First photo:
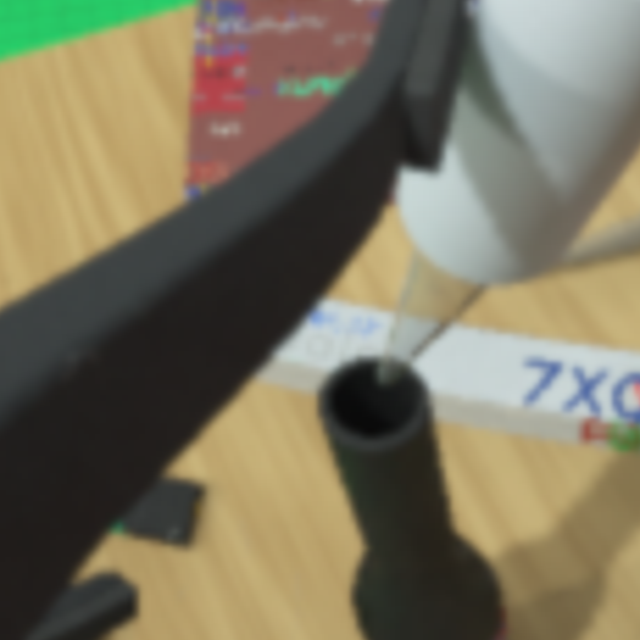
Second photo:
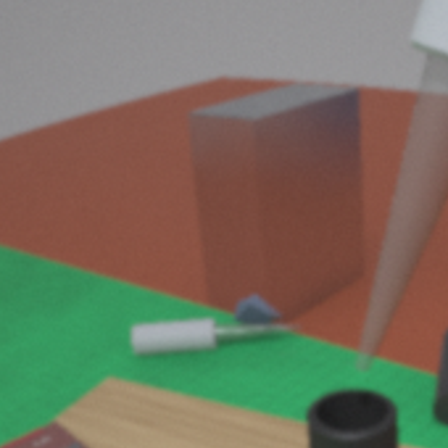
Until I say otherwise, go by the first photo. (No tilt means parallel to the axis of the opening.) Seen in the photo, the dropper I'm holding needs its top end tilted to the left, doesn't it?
Yes

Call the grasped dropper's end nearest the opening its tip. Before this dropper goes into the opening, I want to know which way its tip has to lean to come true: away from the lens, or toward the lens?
Toward the lens

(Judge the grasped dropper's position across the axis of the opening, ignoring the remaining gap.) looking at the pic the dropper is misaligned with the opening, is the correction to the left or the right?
to the left

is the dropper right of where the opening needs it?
yes
